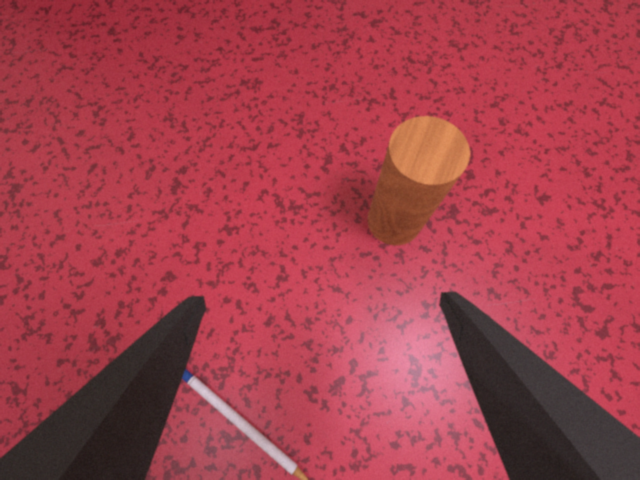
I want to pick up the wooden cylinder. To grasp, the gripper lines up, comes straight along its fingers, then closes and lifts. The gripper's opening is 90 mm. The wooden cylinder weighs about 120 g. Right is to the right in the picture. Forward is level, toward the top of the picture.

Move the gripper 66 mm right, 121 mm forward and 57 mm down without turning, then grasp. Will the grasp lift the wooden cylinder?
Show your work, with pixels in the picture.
Open fingertips: (353, 131) and (491, 129)
Their height above the table: 102 mm
Way in: clear.
The fingers overlap it by 15 mm from their tips.
Width at the pads: 47 mm
Once gripped, the pads press on it about 5° from head-on.
Weight: about 120 g
Center of mass: (408, 191)
The pads can hold that.
Answer: Yes

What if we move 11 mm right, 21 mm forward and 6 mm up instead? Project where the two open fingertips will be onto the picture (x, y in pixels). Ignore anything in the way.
(234, 244) and (466, 240)

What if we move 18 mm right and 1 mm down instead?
(251, 302) and (485, 298)
